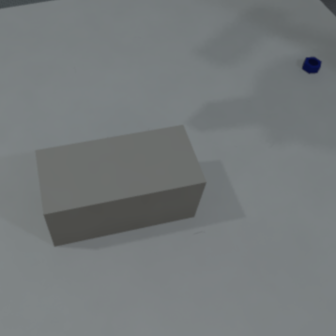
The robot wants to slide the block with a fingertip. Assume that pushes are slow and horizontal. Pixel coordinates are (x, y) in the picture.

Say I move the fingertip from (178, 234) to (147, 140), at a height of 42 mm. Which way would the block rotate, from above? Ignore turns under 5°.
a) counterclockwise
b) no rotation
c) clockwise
a
